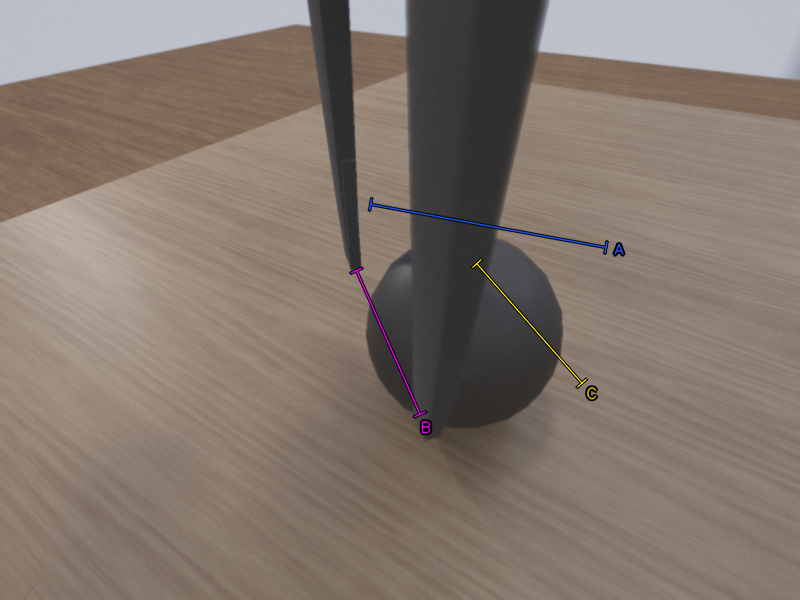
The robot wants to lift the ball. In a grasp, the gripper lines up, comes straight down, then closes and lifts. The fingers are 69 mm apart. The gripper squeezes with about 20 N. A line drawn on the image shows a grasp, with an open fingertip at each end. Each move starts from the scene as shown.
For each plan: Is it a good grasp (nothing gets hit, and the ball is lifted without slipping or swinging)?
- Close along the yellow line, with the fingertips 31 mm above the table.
No.
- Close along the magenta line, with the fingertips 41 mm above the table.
No.
